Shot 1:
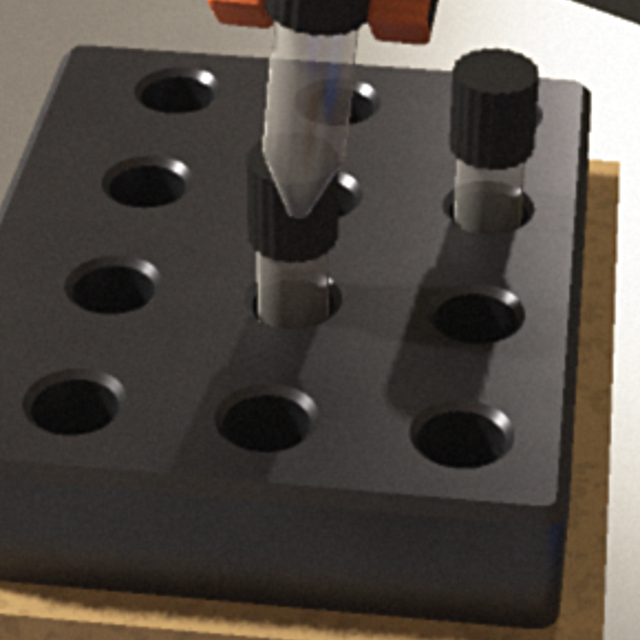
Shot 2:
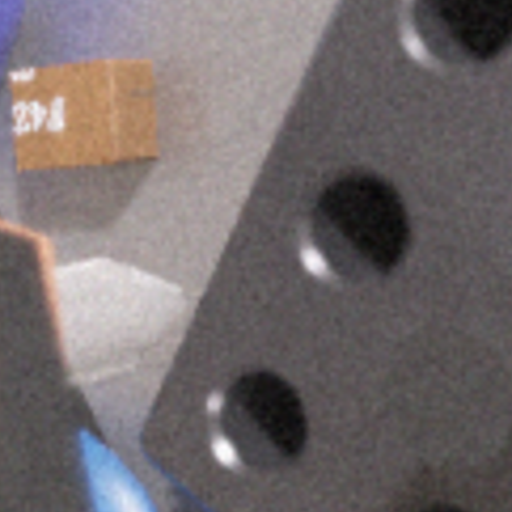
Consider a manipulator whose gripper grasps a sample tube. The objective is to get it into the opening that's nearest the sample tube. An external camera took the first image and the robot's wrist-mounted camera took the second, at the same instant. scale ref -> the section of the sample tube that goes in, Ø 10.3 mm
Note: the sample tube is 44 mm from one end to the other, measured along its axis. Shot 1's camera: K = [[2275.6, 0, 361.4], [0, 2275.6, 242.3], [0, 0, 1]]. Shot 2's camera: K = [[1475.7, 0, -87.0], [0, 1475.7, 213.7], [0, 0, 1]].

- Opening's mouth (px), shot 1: (266, 417)
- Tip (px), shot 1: (298, 212)
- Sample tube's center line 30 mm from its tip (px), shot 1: (317, 11)
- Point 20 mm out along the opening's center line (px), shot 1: (265, 300)
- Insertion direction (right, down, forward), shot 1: [-0.01, 0.81, 0.59]
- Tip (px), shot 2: (173, 299)
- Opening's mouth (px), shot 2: (352, 229)
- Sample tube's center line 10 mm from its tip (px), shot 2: (103, 316)
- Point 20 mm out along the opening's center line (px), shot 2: (249, 241)
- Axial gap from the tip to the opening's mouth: 32.9 mm
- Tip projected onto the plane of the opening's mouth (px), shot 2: (353, 271)
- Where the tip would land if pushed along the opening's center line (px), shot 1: (299, 409)
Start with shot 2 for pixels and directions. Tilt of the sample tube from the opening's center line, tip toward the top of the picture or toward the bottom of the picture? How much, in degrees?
Up, 4°
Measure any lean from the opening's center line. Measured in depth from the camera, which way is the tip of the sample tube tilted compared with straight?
Toward the camera
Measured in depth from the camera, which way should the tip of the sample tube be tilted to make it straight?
Away from the camera
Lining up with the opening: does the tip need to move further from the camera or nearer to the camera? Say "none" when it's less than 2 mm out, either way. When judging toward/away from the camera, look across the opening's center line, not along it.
none
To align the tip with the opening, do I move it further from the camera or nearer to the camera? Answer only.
Nearer
